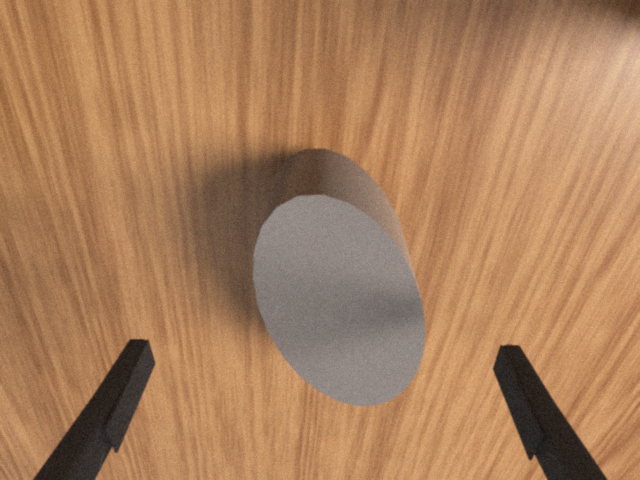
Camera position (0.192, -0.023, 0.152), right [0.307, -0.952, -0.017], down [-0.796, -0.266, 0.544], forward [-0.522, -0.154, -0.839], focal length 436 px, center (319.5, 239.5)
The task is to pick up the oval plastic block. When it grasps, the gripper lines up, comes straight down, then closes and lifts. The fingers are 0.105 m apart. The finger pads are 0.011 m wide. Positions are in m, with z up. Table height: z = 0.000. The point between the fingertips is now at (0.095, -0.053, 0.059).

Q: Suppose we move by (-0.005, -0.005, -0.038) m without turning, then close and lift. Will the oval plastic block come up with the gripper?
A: Yes
